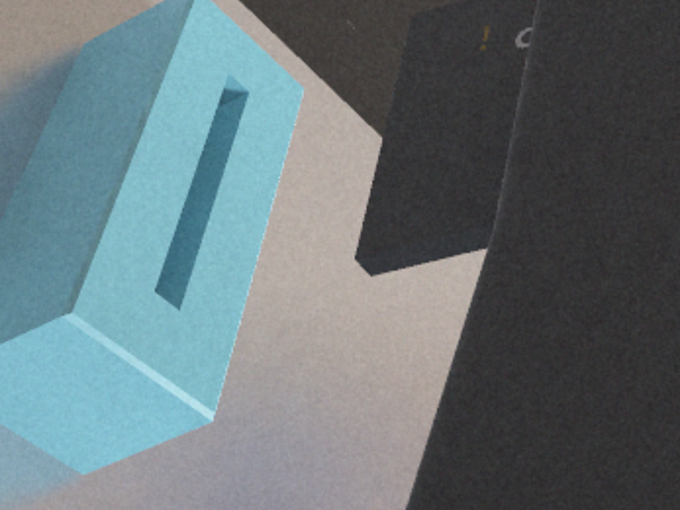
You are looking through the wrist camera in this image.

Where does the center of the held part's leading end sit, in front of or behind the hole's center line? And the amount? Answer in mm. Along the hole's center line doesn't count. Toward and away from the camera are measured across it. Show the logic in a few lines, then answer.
Leading end at (390, 136), hole at (206, 183)
Gap along the axis ≈ 21.9 mm
Pushed straight in, it lands at (167, 240)
Its miss has a component of 59.7 px toward the viewer
Scale that way ≈ 8.36 px/mm
Offset = 59.7 / 8.36 = 7.1 mm
Answer: In front, 7.1 mm

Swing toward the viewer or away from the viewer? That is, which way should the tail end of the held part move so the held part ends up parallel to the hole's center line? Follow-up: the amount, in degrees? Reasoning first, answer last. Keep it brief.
Leading end at (390, 136)
10 mm back along its center line: (512, 103)
If it were straight, that would be at (502, 84)
The difference has a component of 2.5 px away from the viewer
At about 6.17 px/mm, that's 2.5 / 6.17 = 0.4 mm
Its tail end leans asin(0.4 / 10) = 2° that way, so its leading end points toward the viewer
Answer: Toward, 2 deg

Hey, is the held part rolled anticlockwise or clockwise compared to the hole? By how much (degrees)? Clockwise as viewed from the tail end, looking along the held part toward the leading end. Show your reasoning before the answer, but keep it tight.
Across its leading end, its midline runs from (383, 127) to (397, 144)
Matched to the hole, that would run from (383, 126) to (397, 145)
So it's rolled about 2° anticlockwise
Answer: Anticlockwise, 2 deg

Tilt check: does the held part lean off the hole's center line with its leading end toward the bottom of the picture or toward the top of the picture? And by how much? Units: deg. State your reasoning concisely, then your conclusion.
Leading end at (390, 136)
10 mm back along its center line: (512, 103)
If it were straight, that would be at (502, 84)
The difference has a component of 21.7 px toward the bottom of the picture
At about 13.86 px/mm, that's 21.7 / 13.86 = 1.6 mm
Its tail end leans asin(1.6 / 10) = 9° that way, so its leading end points toward the top of the picture
Answer: Up, 9 deg
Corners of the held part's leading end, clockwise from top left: (409, 15), (422, 33), (368, 277), (352, 259)
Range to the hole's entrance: 12.5 cm
